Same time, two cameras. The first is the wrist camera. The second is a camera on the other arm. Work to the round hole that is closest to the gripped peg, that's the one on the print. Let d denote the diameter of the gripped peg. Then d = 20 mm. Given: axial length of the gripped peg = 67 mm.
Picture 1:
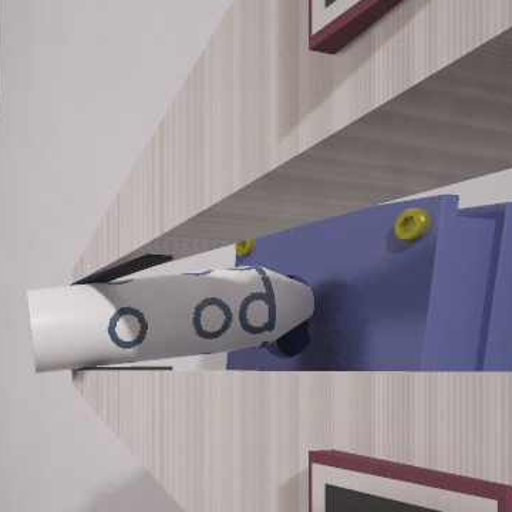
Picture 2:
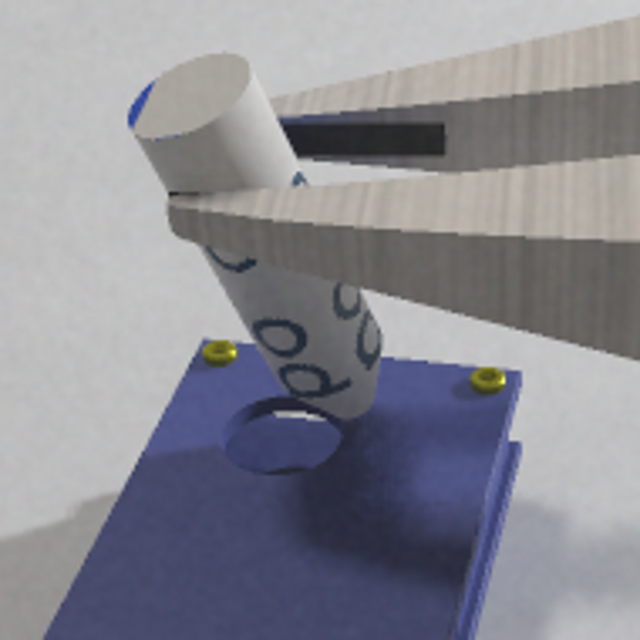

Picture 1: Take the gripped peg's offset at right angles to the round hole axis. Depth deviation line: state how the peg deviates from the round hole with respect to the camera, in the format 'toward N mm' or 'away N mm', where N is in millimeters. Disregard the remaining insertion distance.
toward 13 mm
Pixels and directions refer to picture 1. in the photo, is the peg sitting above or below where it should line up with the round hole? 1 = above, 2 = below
1
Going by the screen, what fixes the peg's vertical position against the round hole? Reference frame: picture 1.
Bring it lower
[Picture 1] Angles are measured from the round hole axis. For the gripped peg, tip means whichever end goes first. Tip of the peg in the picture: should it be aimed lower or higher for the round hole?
lower
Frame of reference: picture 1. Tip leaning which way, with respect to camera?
Toward the camera.
